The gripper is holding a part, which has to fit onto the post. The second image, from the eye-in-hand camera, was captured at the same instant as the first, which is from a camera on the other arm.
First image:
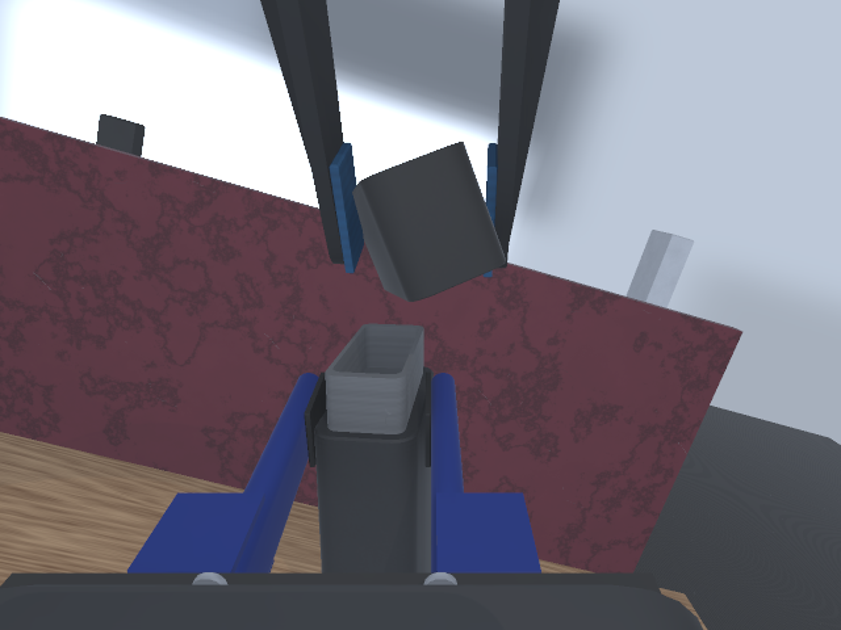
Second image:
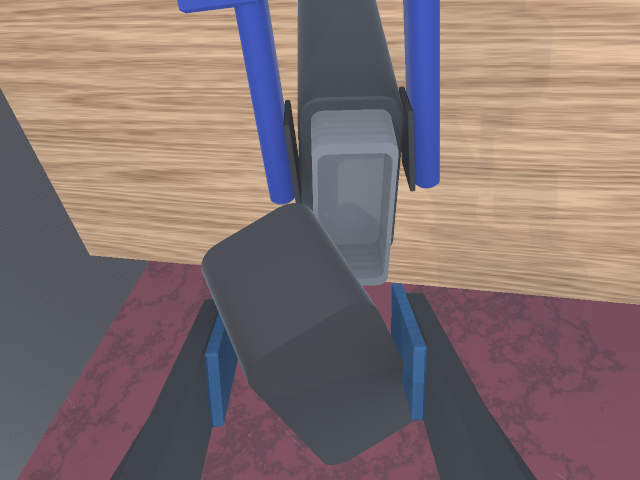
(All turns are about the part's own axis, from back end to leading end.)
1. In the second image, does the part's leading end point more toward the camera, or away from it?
Away

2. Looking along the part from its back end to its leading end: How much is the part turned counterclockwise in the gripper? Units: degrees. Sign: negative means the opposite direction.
19

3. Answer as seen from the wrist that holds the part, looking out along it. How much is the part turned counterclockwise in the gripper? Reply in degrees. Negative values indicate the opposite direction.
19
